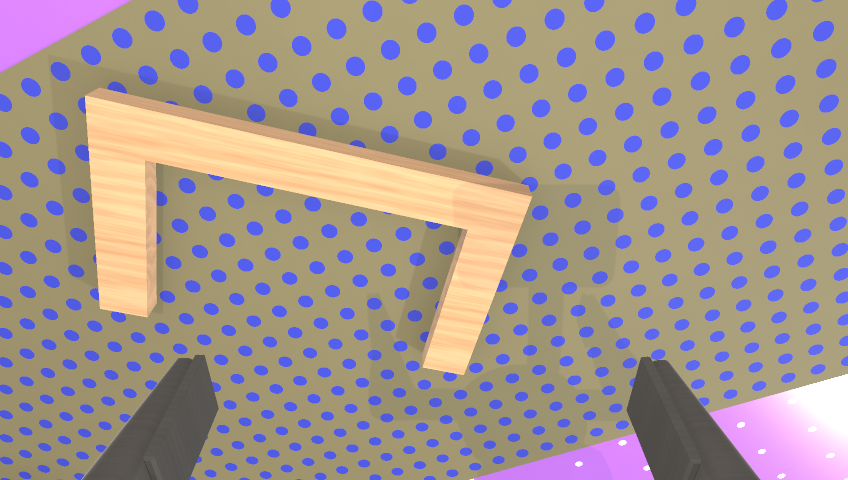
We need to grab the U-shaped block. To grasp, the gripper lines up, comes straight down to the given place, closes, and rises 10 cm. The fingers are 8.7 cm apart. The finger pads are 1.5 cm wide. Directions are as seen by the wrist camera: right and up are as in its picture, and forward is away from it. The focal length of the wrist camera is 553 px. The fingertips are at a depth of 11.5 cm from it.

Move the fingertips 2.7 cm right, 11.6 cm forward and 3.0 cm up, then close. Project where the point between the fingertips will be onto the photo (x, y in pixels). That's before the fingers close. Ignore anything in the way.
(487, 239)

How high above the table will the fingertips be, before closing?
0.7 cm

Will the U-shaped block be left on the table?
No

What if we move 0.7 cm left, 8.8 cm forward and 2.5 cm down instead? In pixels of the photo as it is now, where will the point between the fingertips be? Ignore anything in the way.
(403, 389)

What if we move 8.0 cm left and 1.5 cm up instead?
(38, 308)
